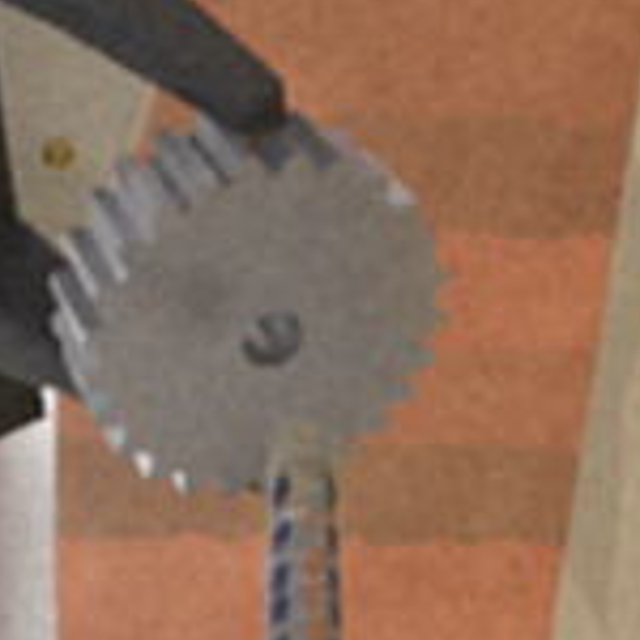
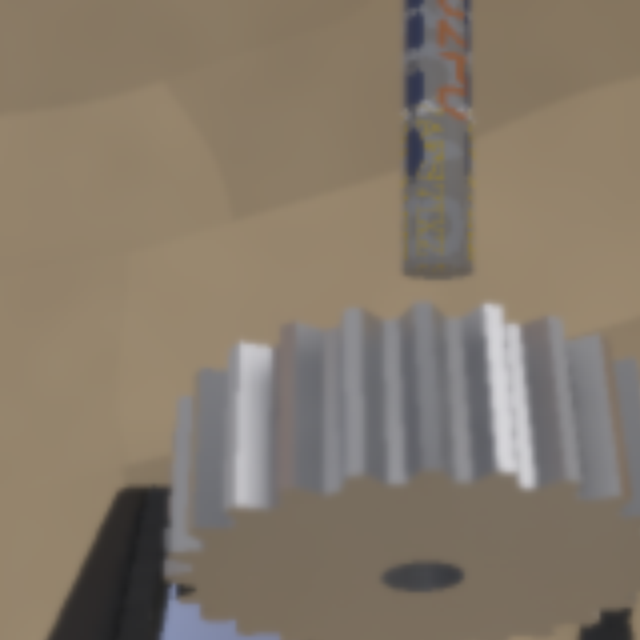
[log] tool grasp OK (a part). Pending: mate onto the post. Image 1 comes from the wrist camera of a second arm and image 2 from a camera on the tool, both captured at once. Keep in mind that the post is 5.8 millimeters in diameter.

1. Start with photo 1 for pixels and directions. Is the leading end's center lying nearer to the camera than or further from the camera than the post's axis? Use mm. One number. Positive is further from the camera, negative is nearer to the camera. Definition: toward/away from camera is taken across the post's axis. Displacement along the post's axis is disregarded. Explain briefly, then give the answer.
Photo 1: leading end at (273, 339), post at (303, 440)
Photo 2: leading end at (415, 429), post at (438, 272)
Let g be the gap along the axis, d the offset away from photo 1's camera, and s the offset to the right in photo 1
s ≈ -2.9 mm
In photo 1 it looks 9.4 mm out along the axis: 0.62 g - 0.79 d - 0.02 s = 9.4
In photo 2 it looks 12.1 mm out along the axis: 0.98 g + 0.21 s = 12.1
Solving: g = 13.0 mm, d = -1.6 mm
So: -1.6
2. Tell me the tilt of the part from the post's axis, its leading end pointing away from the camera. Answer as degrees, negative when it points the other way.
-3
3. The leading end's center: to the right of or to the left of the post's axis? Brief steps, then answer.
Leading end at (273, 339), post at (303, 440)
Gap along the axis ≈ 13.0 mm
Pushed straight on, it lands at (271, 424)
Its miss has a component of 32.8 px to the left
Scale that way ≈ 11.46 px/mm
Offset = 32.8 / 11.46 = 2.9 mm
So: left
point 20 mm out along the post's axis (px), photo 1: (303, 314)
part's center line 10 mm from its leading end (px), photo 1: (238, 290)
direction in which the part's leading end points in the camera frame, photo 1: [0.36, 0.58, -0.73]
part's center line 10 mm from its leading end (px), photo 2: (421, 553)
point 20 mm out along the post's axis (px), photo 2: (438, 522)
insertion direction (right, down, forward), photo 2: [0.00, -0.98, 0.18]
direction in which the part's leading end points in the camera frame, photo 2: [-0.04, -0.85, 0.52]
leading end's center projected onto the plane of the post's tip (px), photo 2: (415, 264)
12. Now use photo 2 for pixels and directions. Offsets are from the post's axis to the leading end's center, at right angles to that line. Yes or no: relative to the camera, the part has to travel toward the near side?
No
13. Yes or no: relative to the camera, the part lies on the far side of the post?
No
